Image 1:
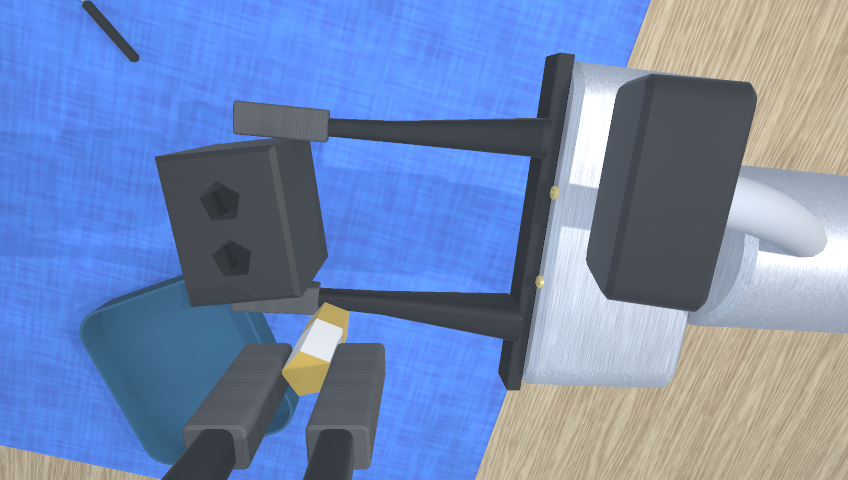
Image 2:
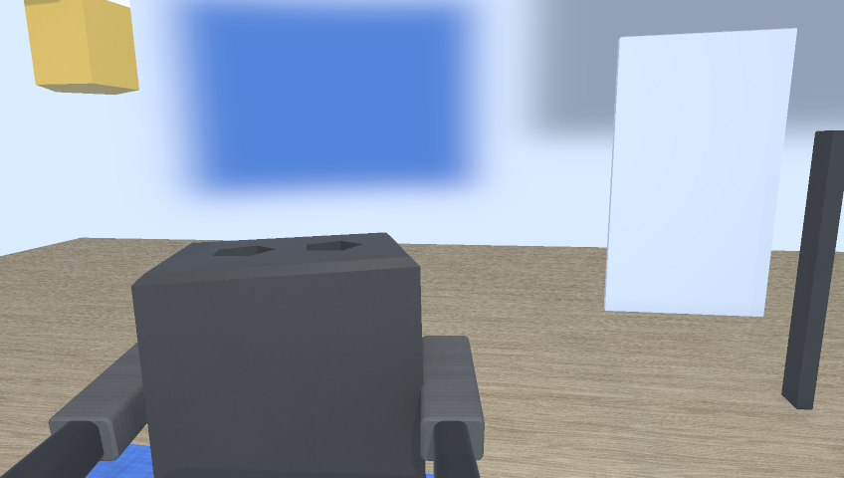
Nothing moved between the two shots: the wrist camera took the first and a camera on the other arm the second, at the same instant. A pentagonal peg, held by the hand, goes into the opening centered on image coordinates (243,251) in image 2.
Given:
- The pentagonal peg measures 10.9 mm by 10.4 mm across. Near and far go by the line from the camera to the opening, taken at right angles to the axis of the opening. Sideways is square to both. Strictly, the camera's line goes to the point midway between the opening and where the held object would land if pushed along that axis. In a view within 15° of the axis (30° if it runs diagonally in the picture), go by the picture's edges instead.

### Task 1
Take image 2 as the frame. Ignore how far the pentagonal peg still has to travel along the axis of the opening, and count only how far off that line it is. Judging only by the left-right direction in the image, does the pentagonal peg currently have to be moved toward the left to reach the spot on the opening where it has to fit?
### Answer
No

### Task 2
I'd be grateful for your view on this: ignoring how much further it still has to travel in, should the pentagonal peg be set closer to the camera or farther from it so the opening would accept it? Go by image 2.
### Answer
farther
